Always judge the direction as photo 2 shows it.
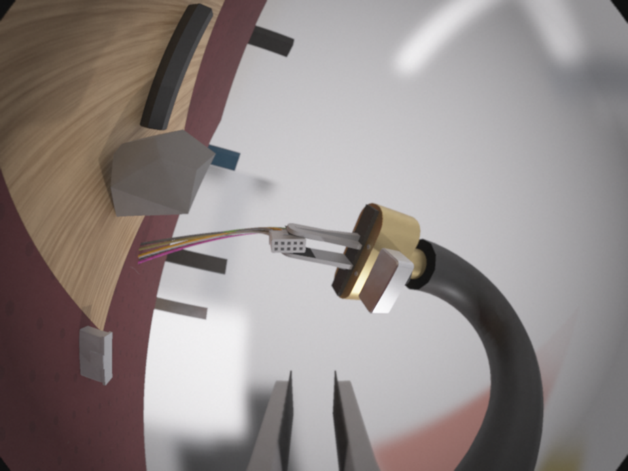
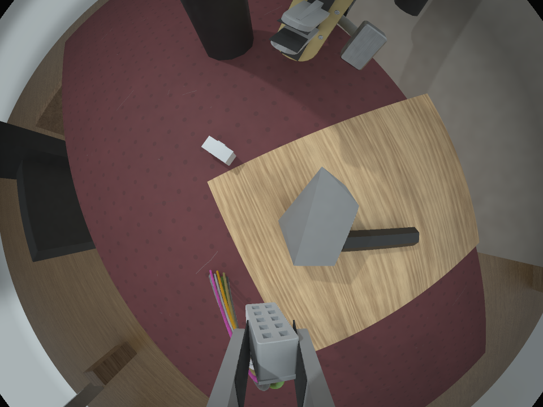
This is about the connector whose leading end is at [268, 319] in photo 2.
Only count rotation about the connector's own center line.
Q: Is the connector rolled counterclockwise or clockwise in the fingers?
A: Counterclockwise

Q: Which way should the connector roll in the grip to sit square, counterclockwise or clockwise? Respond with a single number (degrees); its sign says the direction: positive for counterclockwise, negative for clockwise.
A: -13.4
